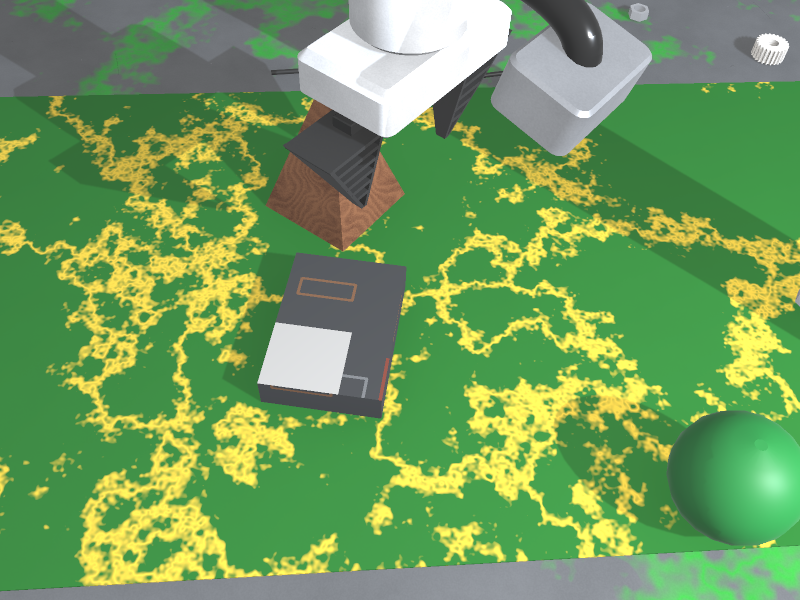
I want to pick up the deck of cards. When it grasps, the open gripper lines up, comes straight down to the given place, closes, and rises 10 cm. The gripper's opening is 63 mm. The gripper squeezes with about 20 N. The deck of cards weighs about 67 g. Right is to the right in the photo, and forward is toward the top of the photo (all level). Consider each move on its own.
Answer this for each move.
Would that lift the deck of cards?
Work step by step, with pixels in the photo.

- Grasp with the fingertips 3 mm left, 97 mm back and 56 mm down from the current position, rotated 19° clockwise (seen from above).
Open fingertips: (337, 421) and (447, 363)
Their height above the table: 9 mm
Way in: clear.
The fingers overlap it by 8 mm from their tips.
They meet a corner or a slope.
That's too steep for friction to hold.
Answer: No

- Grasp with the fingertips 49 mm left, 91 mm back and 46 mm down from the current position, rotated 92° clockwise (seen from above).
Open fingertips: (253, 332) and (346, 406)
Their height above the table: 19 mm
Way in: clear.
Between the pads: nothing. They close 2 mm short of it.
Answer: No
